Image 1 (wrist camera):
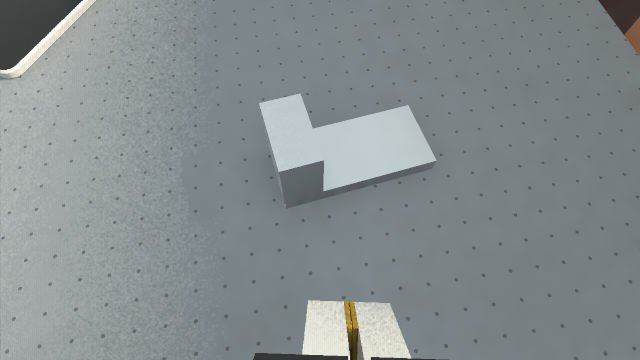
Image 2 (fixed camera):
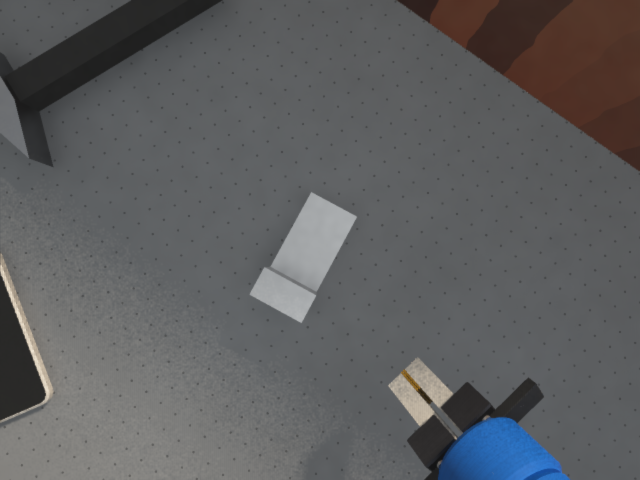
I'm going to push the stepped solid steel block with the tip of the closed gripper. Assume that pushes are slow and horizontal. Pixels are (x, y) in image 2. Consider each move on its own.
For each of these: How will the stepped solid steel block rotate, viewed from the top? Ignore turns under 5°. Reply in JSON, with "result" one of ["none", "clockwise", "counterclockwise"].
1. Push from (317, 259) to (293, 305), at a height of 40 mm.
{"result": "clockwise"}
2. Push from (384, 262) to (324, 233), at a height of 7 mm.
{"result": "counterclockwise"}
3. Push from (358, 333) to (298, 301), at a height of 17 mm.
{"result": "clockwise"}
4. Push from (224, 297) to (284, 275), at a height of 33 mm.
{"result": "counterclockwise"}
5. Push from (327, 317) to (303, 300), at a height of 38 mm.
{"result": "clockwise"}
